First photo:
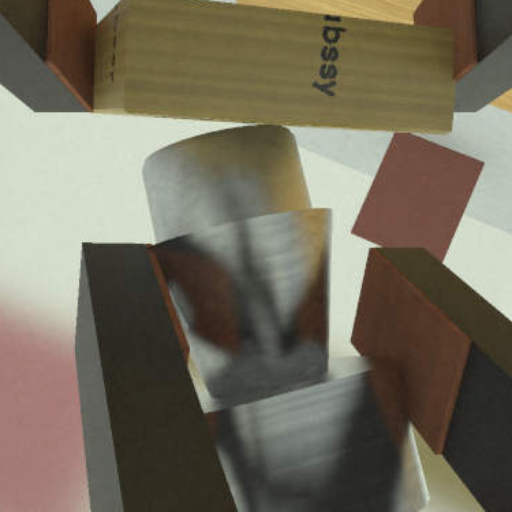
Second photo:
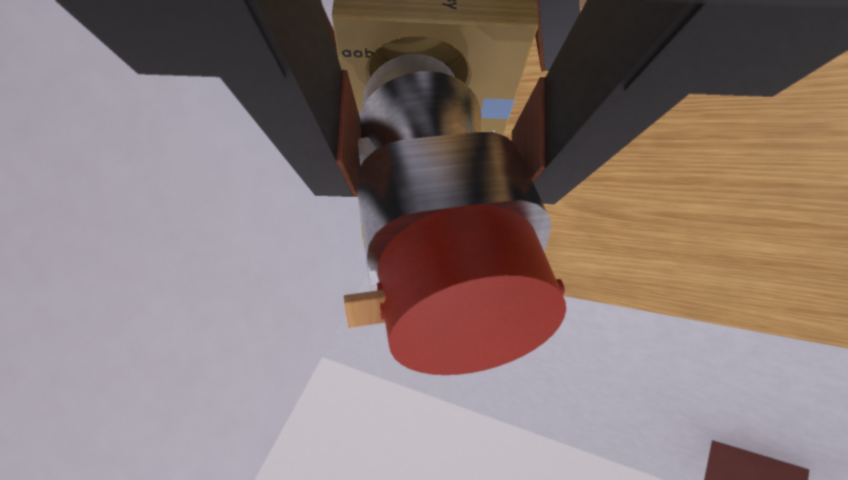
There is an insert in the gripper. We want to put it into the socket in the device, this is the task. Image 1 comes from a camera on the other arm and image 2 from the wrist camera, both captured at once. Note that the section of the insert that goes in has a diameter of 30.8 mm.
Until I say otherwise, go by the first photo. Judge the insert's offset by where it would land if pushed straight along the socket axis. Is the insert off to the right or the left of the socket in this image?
The left

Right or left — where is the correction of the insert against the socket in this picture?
Right

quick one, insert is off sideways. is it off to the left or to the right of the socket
to the left

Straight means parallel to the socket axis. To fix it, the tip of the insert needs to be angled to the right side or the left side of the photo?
It needs to be angled to the right side.

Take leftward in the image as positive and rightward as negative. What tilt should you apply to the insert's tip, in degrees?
-16°

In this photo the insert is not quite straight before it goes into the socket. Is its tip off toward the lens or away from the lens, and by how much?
Away from the lens, 15°

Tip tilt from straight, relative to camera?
15° away from the camera.

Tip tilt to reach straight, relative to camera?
15° toward the camera.

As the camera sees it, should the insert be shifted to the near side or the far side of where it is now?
the near side

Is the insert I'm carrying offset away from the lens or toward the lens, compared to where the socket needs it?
It's offset away from the lens.
